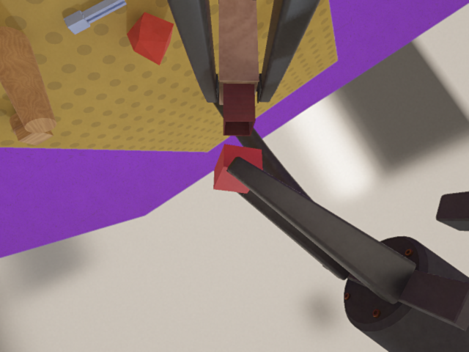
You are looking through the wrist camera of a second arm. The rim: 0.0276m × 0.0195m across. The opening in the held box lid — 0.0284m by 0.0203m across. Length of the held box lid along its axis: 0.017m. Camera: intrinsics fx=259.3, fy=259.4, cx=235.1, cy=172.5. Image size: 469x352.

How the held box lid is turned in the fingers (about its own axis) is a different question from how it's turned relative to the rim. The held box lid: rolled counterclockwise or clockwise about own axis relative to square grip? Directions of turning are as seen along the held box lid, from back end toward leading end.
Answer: clockwise
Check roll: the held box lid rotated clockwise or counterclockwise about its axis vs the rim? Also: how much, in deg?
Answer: 12° clockwise
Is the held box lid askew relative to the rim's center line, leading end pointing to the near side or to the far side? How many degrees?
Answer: 18° to the far side
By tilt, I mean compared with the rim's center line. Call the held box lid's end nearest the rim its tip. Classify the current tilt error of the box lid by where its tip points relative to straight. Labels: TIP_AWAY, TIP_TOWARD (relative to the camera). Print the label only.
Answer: TIP_AWAY
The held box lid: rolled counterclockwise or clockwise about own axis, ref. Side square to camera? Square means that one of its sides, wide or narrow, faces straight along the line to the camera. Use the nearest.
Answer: clockwise
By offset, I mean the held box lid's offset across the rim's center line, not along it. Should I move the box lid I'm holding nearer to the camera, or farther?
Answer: I should move it nearer.
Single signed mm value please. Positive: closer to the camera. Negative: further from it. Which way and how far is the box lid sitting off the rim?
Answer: -15
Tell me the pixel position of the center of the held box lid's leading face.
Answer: [236, 159]
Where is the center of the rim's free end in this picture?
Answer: [238, 128]
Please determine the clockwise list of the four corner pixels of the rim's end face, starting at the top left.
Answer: [223, 120], [255, 120], [250, 135], [223, 135]
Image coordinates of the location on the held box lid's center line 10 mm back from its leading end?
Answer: [236, 172]
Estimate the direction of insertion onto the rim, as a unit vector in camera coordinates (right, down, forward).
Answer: [-0.01, -0.98, 0.19]
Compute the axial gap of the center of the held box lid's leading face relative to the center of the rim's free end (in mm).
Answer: 17
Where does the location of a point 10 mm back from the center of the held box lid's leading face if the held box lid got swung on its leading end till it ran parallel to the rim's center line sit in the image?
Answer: [236, 173]
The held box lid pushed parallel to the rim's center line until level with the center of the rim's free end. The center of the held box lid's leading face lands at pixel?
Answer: [236, 136]
